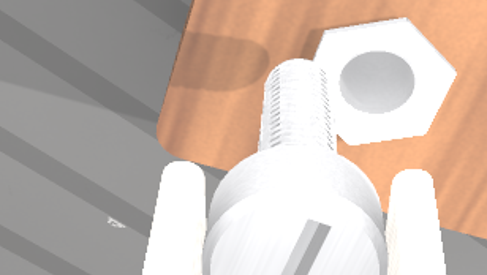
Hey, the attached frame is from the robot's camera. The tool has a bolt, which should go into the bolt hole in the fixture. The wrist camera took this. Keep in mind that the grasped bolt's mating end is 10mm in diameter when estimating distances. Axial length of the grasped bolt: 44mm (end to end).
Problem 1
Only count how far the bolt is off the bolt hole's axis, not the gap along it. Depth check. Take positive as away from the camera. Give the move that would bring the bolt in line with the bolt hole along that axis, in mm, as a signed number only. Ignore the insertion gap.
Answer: +2

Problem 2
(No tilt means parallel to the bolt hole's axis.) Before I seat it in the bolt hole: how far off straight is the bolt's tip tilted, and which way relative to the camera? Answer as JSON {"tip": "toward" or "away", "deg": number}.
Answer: {"tip": "away", "deg": 10}

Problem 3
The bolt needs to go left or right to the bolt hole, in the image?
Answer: Right

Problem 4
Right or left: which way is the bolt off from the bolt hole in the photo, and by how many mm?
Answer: Left, 12 mm

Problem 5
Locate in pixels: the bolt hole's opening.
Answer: (377, 86)

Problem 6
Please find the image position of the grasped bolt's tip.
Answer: (299, 88)

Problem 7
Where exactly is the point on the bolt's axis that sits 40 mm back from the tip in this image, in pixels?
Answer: (295, 251)

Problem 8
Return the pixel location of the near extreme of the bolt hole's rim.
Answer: (377, 54)

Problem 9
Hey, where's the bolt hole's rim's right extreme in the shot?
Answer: (415, 86)

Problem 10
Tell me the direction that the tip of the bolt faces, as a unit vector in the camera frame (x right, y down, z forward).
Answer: [-0.03, -0.41, 0.91]

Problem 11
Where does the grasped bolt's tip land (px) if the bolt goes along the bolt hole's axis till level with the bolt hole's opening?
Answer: (299, 73)
